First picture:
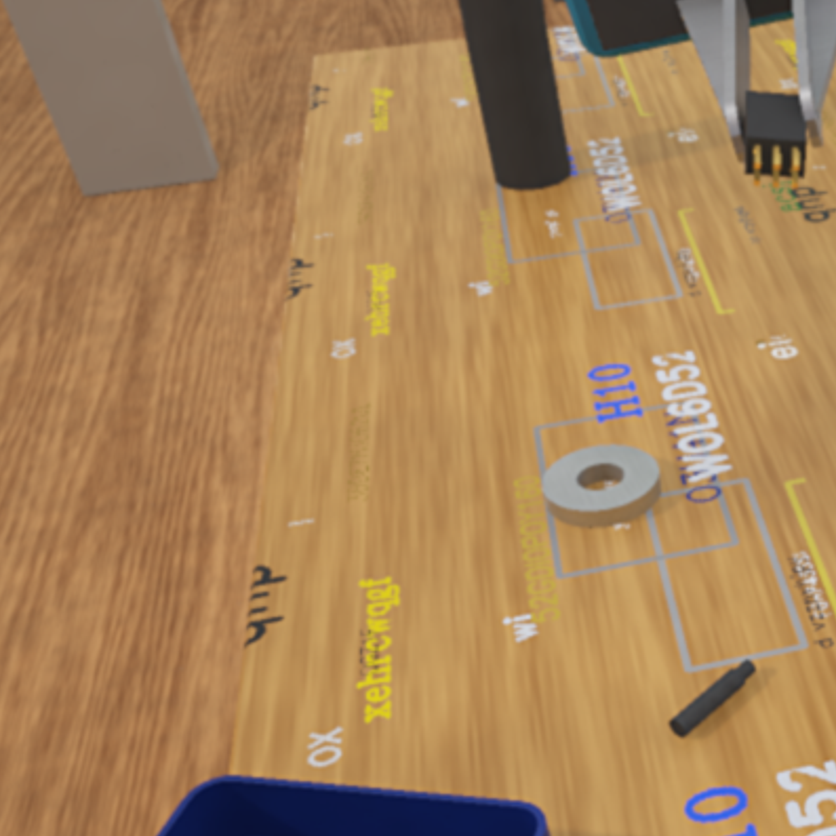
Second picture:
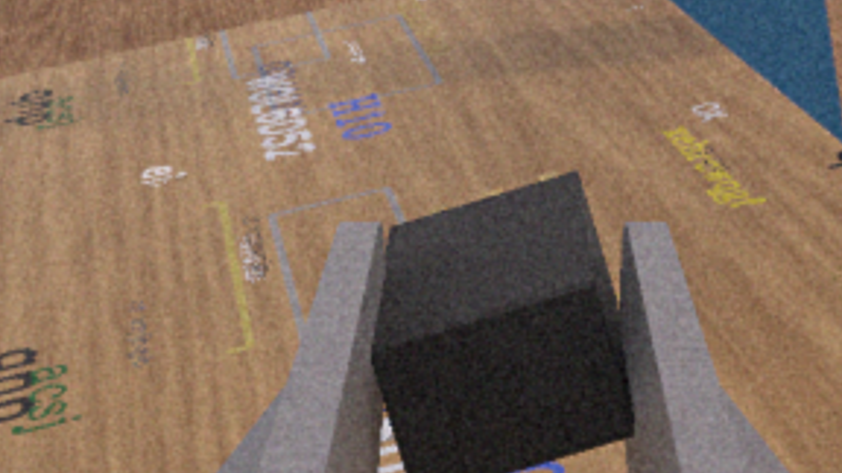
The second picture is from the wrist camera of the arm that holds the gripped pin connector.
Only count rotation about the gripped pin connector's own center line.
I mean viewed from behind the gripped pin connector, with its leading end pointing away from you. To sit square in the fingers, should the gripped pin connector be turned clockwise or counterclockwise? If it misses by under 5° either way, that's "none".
Clockwise
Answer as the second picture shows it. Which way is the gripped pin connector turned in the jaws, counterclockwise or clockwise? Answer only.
Counterclockwise
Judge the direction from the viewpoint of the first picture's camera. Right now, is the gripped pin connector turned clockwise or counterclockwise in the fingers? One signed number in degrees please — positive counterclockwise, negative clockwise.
-17
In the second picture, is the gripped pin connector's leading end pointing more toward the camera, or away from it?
Away
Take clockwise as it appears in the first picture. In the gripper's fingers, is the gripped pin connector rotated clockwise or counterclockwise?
Clockwise
